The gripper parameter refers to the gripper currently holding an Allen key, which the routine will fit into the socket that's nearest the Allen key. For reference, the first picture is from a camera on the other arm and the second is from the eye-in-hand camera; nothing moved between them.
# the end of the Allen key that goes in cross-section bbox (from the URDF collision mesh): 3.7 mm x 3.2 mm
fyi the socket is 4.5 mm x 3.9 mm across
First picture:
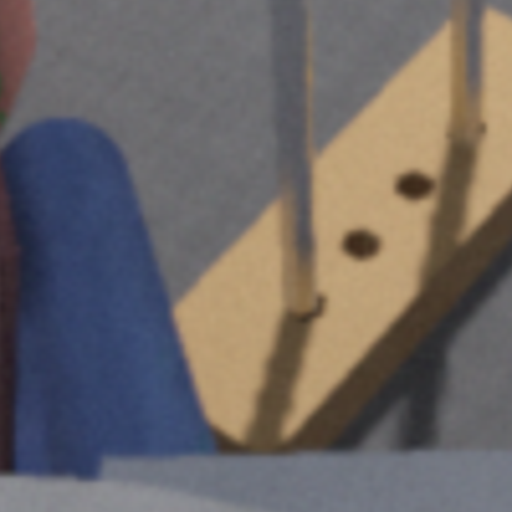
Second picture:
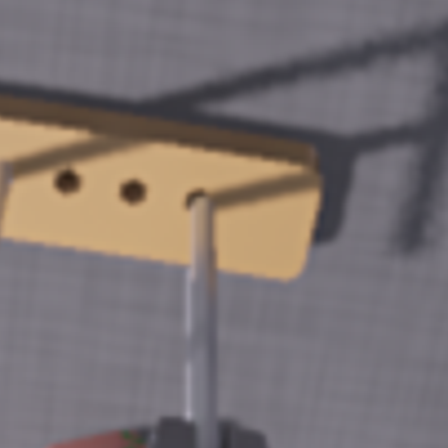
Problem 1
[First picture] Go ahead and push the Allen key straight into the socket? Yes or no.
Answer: Yes. It's lined up and straight, so guide it straight in.
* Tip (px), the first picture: (300, 301)
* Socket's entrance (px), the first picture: (305, 304)
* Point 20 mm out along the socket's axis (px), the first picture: (300, 170)
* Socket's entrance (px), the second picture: (198, 202)
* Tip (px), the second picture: (203, 206)
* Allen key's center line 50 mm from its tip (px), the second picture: (202, 399)
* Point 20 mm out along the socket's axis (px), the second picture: (198, 270)
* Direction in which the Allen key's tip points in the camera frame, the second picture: [-0.04, -0.56, 0.83]
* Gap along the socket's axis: 1.0 mm
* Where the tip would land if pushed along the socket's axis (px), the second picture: (203, 203)
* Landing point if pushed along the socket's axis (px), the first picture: (301, 308)
